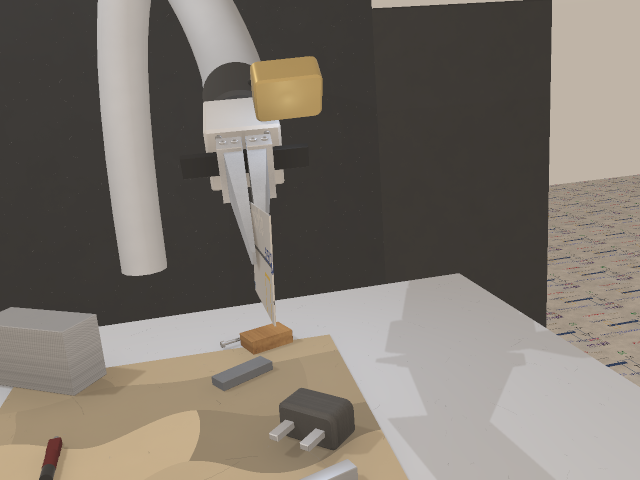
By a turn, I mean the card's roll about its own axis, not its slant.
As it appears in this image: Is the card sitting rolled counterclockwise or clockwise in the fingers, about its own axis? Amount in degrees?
3° clockwise
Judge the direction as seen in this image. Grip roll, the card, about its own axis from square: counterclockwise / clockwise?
clockwise
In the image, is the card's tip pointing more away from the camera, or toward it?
toward
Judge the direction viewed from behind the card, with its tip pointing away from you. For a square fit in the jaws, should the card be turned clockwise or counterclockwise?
clockwise
